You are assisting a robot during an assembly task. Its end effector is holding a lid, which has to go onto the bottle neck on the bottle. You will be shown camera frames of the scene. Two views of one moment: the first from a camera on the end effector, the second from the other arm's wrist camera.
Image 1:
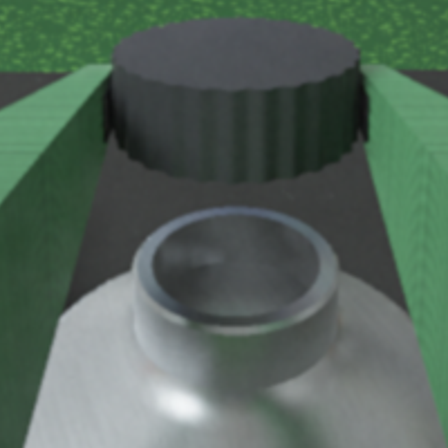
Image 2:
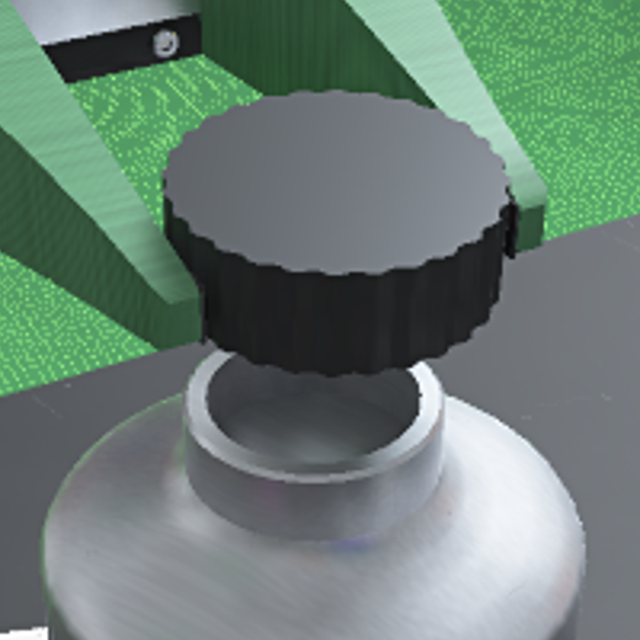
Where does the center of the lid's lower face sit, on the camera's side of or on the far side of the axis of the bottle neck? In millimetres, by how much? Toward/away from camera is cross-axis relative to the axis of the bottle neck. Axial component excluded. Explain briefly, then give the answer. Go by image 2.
Image 2: leading end at [332, 274], bottle neck at [313, 395]
Image 1: leading end at [236, 127], bottle neck at [235, 259]
Let g be the gap along the axis, d the offset away from image 2's camera, and s the offset to the right in image 2
s ≈ 2.3 mm
In image 2 it looks 15.1 mm out along the axis: 0.81 g + 0.59 d = 15.1
In image 1 it looks 21.3 mm out along the axis: 0.83 g - 0.5 d + 0.26 s = 21.3
Solving: g = 22.1 mm, d = -4.7 mm
Final answer: Camera's side, 4.7 mm

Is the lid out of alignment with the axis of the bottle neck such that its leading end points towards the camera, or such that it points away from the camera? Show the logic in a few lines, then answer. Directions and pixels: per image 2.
If it were straight, the lid would be seen about 57° from end-on
It's seen about 56° from end-on
Its back end leans 57 - 56 = 1° towards the camera, so its leading end points away from the camera
Final answer: Away

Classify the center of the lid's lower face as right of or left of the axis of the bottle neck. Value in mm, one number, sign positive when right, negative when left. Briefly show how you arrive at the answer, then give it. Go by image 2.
Leading end at [332, 274], bottle neck at [313, 395]
Gap along the axis ≈ 22.2 mm
Pushed straight on, it lands at [330, 416]
Its miss has a component of 17.4 px right
Scale that way ≈ 7.49 px/mm
Offset = 17.4 / 7.49 = 2.3 mm
Final answer: 2.3

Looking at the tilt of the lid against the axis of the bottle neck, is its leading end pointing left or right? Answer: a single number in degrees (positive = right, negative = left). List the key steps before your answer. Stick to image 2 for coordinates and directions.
Leading end at [332, 274]
10 mm back along its center line: [335, 206]
If it were straight, that would be at [333, 205]
The difference has a component of 1.3 px right
At about 8.22 px/mm, that's 1.3 / 8.22 = 0.2 mm
Its back end leans asin(0.2 / 10) = 1° that way, so its leading end points left
Final answer: -1
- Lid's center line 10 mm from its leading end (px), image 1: [236, 72]
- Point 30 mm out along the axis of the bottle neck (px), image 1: [235, 96]
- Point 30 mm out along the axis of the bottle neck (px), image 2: [314, 201]
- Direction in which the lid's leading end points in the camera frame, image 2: [-0.01, 0.76, 0.65]
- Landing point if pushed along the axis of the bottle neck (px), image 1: [236, 242]

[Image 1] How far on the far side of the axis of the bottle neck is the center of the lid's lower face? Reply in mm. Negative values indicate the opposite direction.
5.1

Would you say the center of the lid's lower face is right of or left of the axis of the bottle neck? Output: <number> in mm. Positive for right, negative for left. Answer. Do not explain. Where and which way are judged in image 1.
0.0
